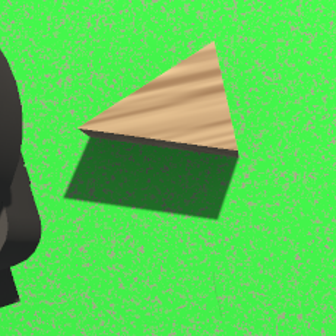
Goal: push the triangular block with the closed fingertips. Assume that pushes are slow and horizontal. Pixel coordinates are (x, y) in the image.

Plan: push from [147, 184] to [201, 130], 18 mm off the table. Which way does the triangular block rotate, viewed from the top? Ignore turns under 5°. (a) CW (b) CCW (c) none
b
